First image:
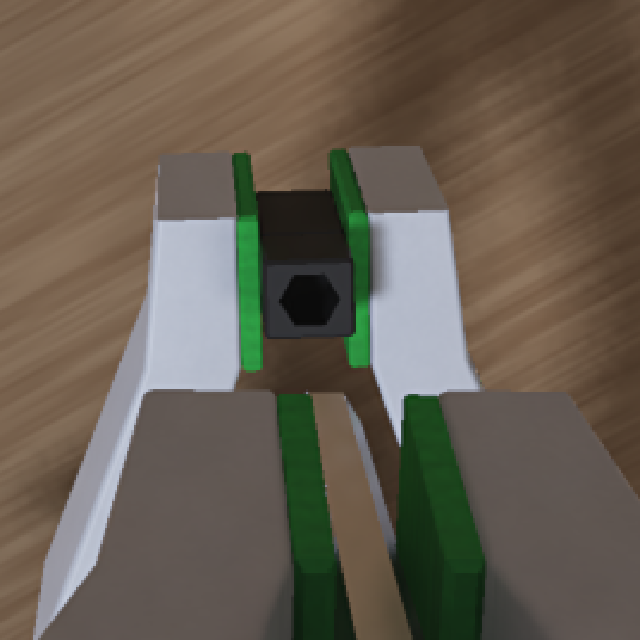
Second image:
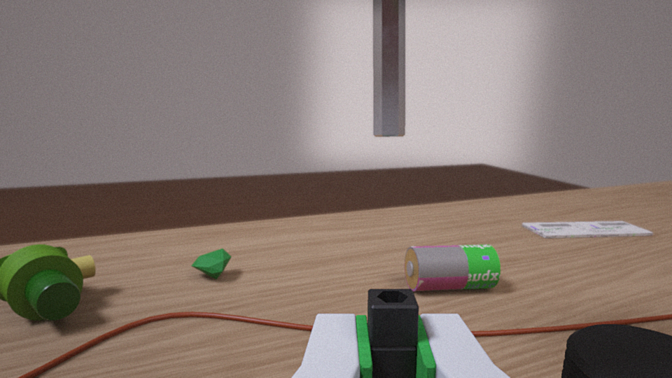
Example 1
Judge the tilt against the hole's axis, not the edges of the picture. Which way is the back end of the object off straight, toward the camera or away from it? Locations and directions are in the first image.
Toward the camera, by 7°.
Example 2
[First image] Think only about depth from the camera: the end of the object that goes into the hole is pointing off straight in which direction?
Away from the camera
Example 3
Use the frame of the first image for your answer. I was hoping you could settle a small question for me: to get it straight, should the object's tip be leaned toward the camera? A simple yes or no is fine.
Yes
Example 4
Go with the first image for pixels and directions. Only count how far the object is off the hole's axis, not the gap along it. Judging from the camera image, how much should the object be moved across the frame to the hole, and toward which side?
1 mm toward the right
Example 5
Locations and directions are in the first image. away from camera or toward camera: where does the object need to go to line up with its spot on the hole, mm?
away from camera, 1 mm
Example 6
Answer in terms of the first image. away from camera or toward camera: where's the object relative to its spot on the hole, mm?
toward camera, 1 mm
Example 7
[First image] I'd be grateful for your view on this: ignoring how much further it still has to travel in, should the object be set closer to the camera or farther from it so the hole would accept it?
farther
